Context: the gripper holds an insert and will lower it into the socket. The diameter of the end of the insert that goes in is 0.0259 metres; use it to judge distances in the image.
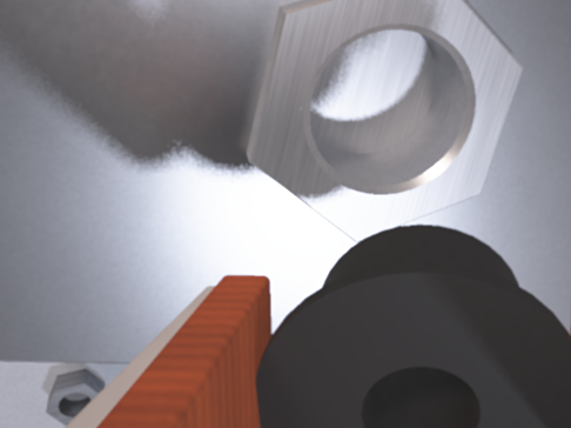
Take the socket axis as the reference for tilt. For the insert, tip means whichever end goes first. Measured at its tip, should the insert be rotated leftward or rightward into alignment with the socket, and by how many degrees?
Leftward, 19.7°

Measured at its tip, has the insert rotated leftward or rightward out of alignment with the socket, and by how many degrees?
Rightward, 19.7°

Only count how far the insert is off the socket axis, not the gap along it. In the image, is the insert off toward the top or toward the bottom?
Bottom

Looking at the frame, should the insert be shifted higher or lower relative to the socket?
Higher

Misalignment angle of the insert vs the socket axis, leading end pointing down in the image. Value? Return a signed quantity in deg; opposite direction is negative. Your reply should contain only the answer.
-0.7
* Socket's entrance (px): x=393, y=113
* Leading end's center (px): x=420, y=313
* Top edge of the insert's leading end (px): x=420, y=224
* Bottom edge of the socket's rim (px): x=394, y=187
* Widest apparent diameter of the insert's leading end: 204 px
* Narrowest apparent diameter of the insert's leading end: 167 px
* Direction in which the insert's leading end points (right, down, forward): [0.00, -0.41, 0.91]
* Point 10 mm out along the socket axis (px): x=414, y=135

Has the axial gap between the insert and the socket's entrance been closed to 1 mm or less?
No
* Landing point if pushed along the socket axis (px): x=357, y=206
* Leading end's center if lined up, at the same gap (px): x=471, y=195
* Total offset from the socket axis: 16.8 mm
